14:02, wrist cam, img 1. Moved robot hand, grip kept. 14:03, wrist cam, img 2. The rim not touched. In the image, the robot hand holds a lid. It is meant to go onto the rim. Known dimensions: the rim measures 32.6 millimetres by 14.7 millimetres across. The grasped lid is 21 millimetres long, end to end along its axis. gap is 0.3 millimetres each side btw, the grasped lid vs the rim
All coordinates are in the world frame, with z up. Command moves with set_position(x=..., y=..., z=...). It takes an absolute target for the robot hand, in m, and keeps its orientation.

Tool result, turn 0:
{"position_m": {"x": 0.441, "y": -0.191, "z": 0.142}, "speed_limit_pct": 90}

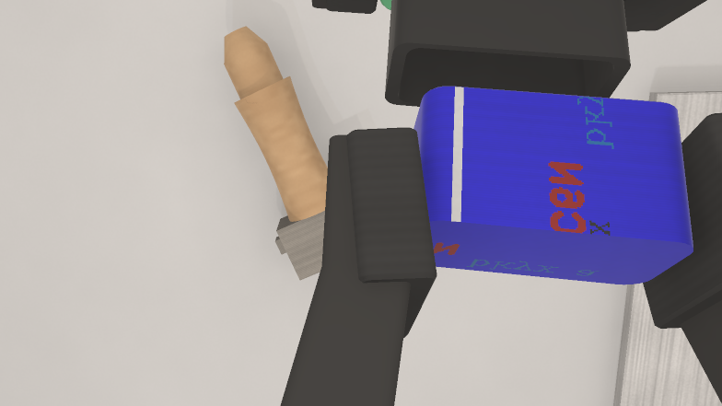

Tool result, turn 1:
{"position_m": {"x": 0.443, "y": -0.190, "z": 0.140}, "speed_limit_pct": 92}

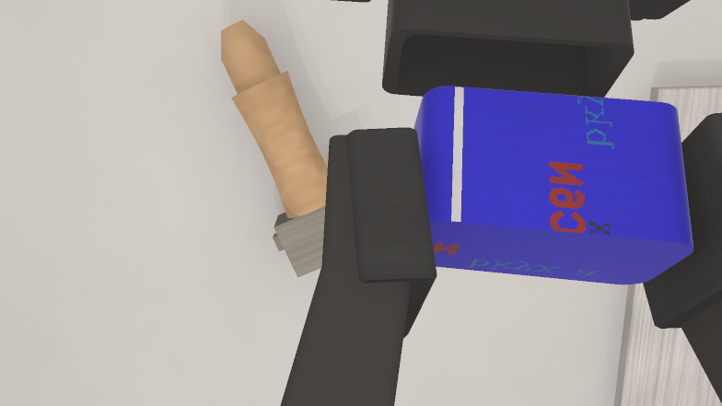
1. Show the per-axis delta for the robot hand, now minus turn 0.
{"x": 0.002, "y": 0.001, "z": -0.002}
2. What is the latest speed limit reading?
92%
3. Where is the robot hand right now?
{"x": 0.443, "y": -0.190, "z": 0.140}
